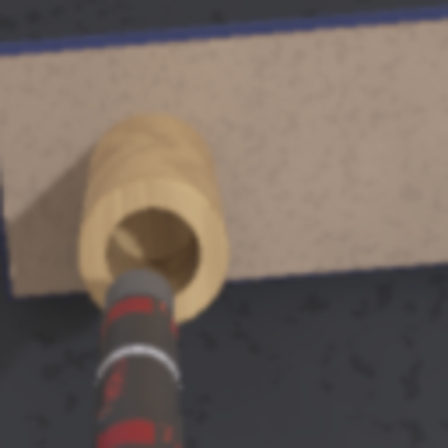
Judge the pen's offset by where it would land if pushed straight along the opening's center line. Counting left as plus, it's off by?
2 mm

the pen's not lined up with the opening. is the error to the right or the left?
to the left

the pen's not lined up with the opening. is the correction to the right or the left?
to the right

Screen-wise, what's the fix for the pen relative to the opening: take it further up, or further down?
Take it further up on the screen.

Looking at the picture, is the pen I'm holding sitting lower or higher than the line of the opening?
lower

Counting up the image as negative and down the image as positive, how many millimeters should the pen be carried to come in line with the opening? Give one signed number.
-3 mm
